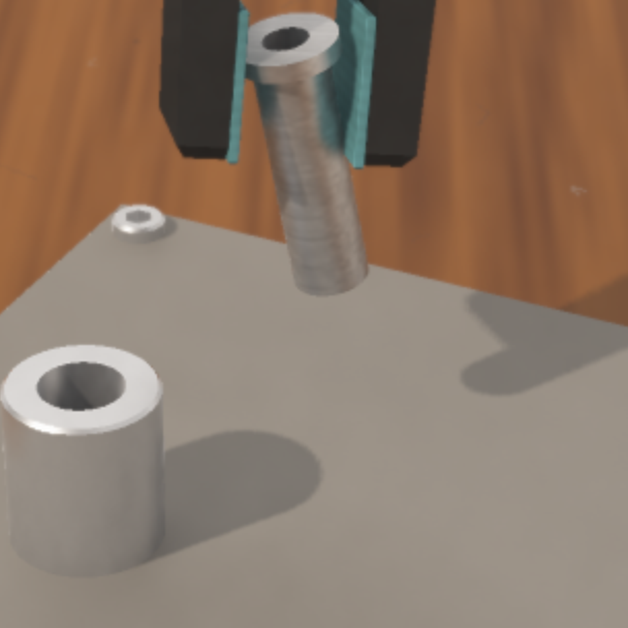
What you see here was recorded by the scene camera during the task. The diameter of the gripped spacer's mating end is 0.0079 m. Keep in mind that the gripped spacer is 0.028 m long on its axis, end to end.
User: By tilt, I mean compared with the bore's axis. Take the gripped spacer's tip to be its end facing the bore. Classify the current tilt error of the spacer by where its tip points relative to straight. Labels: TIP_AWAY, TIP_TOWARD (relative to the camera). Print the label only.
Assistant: TIP_AWAY
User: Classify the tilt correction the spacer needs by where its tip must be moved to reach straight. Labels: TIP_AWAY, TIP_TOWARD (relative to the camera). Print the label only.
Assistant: TIP_TOWARD
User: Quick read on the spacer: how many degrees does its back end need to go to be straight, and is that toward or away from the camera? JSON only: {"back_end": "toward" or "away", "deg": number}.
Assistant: {"back_end": "away", "deg": 2.2}
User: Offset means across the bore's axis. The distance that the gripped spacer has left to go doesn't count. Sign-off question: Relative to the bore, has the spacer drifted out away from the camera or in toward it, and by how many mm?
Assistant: Out away from the camera, 16.4 mm
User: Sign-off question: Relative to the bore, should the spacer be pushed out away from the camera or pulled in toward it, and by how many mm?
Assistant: In toward the camera, 16.4 mm
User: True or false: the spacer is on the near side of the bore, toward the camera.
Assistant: False
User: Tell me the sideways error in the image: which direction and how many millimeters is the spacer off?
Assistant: Right, 25.7 mm
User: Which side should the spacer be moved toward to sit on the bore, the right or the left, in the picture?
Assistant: left
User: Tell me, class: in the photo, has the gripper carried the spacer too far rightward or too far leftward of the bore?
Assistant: It has carried it too far rightward.
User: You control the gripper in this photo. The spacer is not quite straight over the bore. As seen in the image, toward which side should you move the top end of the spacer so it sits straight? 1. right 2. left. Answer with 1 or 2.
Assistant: 1
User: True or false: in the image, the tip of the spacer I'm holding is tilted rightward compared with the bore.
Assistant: True
